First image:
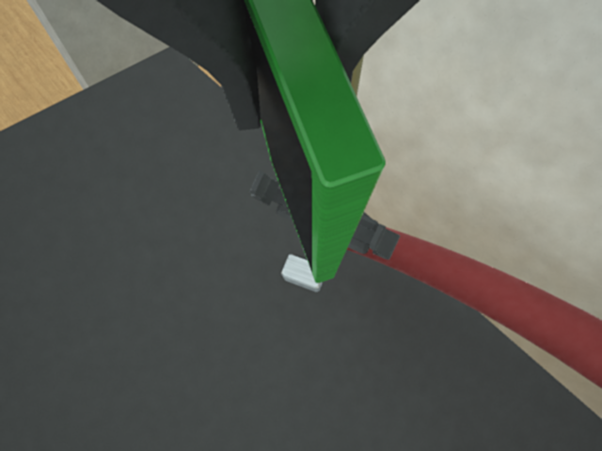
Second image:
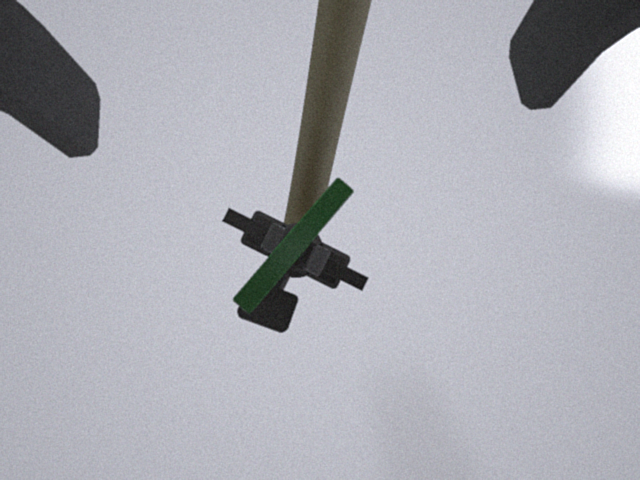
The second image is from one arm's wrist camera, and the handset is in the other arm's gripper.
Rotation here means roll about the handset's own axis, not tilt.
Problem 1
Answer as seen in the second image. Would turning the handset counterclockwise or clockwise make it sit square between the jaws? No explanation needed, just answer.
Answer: Counterclockwise
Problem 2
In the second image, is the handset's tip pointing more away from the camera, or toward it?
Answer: Toward
